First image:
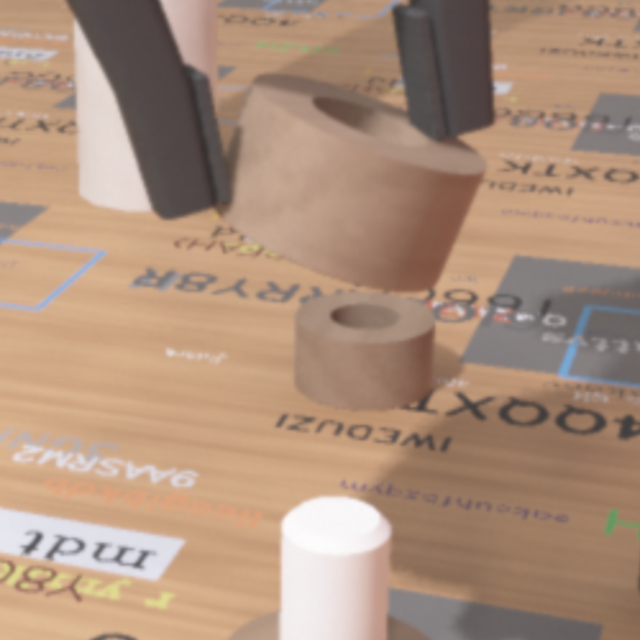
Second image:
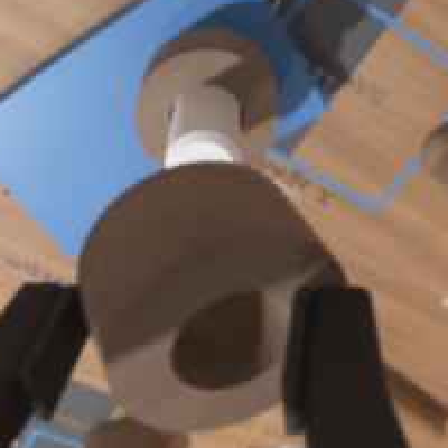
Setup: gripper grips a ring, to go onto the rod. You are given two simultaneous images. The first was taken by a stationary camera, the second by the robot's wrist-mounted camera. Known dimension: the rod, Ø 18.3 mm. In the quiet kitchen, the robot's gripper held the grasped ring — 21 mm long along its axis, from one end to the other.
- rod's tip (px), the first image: (336, 516)
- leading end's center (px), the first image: (323, 238)
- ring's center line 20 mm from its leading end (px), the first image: (368, 125)
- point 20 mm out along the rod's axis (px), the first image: (340, 409)
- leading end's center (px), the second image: (190, 262)
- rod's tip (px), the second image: (203, 169)
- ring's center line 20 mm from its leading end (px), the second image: (232, 340)
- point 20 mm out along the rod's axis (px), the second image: (201, 214)
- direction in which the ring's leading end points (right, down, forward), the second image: [-0.48, -0.61, 0.64]
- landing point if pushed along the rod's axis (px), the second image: (197, 139)
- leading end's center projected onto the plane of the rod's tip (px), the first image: (316, 496)
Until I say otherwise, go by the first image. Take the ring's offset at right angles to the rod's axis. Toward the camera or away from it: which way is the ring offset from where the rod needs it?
Away
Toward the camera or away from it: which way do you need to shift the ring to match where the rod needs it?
Toward
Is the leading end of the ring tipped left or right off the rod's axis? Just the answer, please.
left
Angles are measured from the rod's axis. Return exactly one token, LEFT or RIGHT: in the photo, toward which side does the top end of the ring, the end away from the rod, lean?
RIGHT
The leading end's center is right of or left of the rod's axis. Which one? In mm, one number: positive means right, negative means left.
-3.5
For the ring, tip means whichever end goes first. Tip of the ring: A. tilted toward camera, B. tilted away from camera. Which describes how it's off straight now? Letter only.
A
